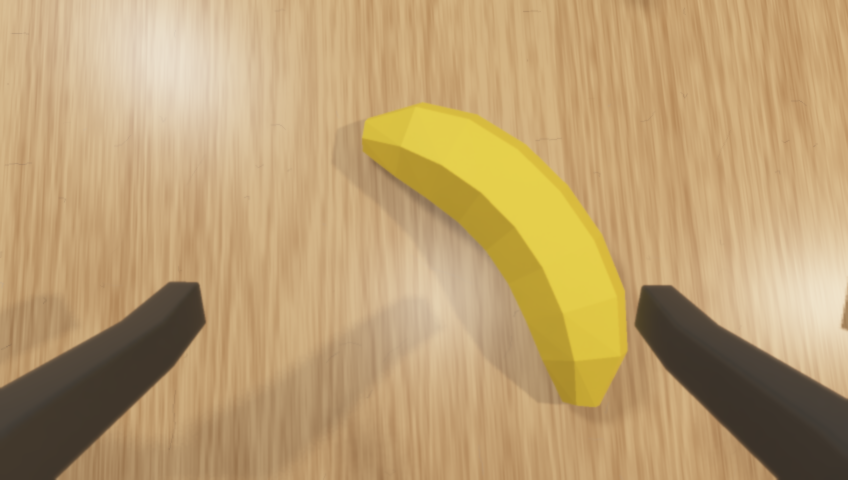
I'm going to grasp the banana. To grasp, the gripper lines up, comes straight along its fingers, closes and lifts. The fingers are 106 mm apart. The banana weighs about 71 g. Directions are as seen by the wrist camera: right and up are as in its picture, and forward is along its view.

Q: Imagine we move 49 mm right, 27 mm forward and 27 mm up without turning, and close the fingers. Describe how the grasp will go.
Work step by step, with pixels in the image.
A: Open fingertips: (409, 201) and (768, 204)
Their height above the table: 33 mm
Way in: clear.
The fingers overlap it by 1 mm from their tips.
They meet a corner or a slope.
That's too steep for friction to hold.
Answer: It slips out as the fingers close.

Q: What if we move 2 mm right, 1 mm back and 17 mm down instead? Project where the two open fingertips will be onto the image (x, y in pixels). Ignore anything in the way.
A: (209, 376) and (648, 379)
